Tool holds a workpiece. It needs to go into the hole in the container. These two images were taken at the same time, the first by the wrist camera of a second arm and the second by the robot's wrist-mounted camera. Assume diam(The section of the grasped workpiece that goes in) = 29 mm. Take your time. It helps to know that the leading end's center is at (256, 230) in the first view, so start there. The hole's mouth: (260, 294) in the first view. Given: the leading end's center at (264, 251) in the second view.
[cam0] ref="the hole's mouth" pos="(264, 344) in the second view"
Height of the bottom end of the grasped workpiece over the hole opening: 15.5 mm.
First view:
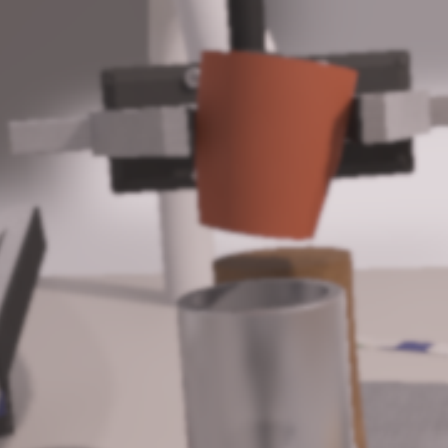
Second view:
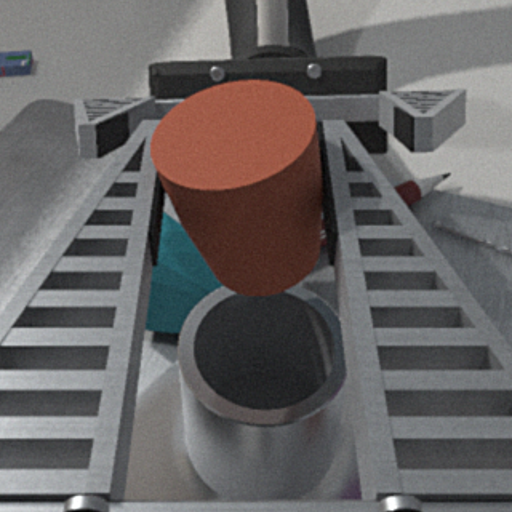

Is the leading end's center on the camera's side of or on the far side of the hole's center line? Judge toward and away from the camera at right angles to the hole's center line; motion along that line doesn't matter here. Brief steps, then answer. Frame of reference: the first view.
The first view: leading end at (256, 230), hole at (260, 294)
The second view: leading end at (264, 251), hole at (264, 344)
Let g be the gap along the axis, d the offset away from the first view's camera, and s the offset to the right in the first view
s ≈ 0.1 mm
In the first view it looks 12.8 mm out along the axis: 0.98 g + 0.2 d = 12.8
In the second view it looks 19.0 mm out along the axis: 0.57 g - 0.82 d - 0.02 s = 19.0
Solving: g = 15.6 mm, d = -12.3 mm
Final answer: camera's side
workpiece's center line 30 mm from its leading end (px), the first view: (276, 79)
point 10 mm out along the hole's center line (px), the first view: (257, 248)
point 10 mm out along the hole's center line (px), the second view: (264, 315)
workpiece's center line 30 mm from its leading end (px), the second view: (235, 143)
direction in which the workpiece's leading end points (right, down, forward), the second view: [0.20, 0.76, 0.62]
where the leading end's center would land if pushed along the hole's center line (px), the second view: (263, 297)
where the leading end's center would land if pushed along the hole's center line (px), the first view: (261, 306)
